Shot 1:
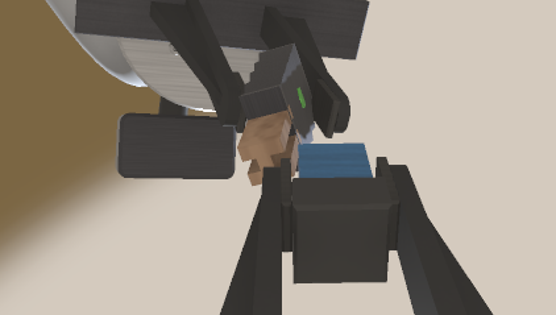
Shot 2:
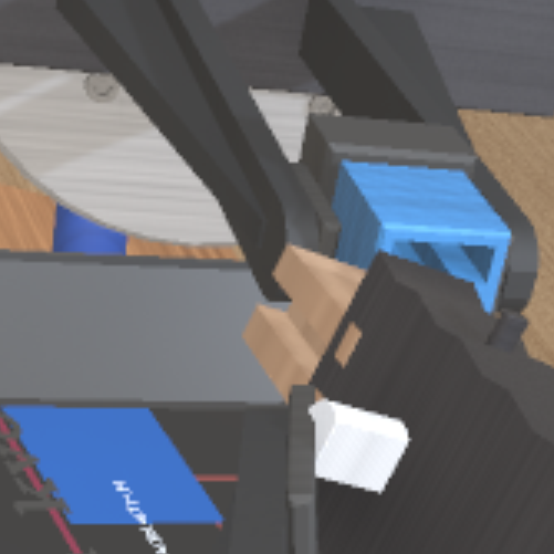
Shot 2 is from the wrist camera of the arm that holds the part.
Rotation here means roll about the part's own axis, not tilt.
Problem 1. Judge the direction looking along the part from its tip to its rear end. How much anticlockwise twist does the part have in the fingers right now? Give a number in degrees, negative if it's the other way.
29
